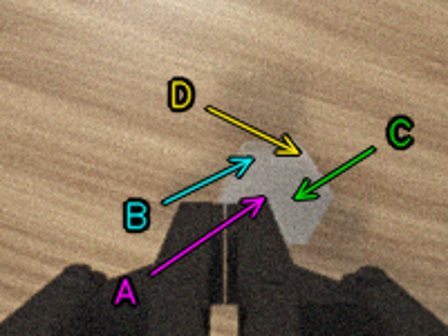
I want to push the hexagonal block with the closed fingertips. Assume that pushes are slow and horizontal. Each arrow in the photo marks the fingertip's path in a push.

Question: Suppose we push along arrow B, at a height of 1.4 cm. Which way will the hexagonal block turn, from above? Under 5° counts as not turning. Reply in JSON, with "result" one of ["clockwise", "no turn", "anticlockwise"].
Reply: {"result": "clockwise"}
